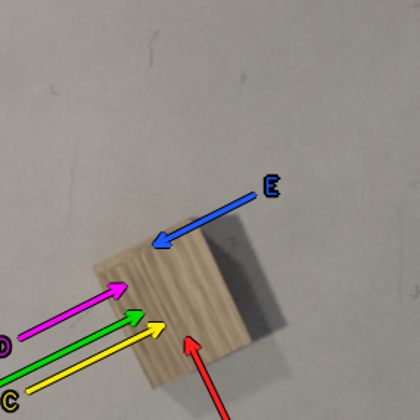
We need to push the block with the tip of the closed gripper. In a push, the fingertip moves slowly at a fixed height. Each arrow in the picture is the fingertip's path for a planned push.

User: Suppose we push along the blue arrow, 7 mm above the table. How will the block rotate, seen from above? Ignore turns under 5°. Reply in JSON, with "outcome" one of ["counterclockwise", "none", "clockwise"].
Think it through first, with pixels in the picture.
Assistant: The push goes from [253, 195] to [155, 244].
In the picture, it goes mostly left.
The center of mass is at [170, 303].
The push's line passes above the center of mass.
Pushing left, above the center of mass, turns it counterclockwise.
Answer: {"outcome": "counterclockwise"}
